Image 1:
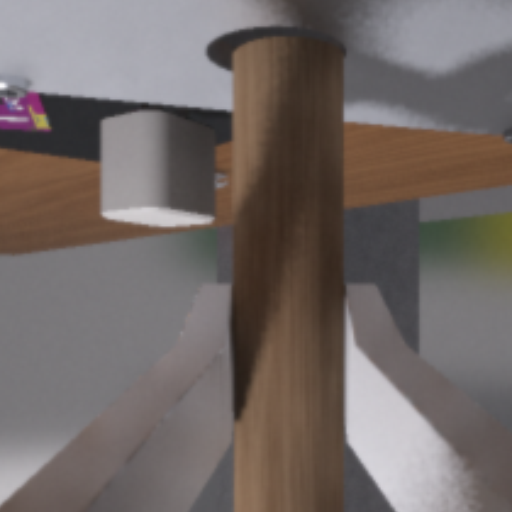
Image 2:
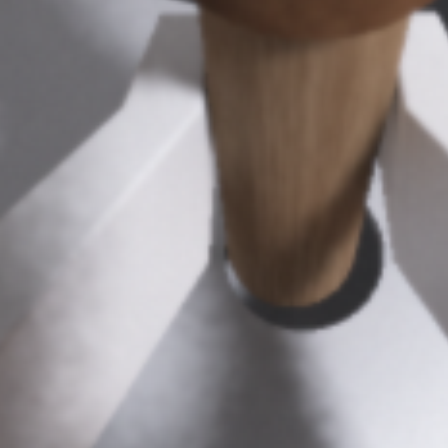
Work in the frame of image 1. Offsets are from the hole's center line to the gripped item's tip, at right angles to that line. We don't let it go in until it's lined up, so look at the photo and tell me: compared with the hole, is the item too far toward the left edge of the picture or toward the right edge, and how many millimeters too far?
Toward the right edge, 1.8 mm

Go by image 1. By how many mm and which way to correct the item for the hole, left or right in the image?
1.8 mm left

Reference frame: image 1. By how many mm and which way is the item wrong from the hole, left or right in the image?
1.8 mm right

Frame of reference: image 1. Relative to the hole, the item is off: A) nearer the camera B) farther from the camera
B

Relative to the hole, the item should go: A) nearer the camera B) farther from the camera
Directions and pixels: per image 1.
A

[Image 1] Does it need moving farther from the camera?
No.
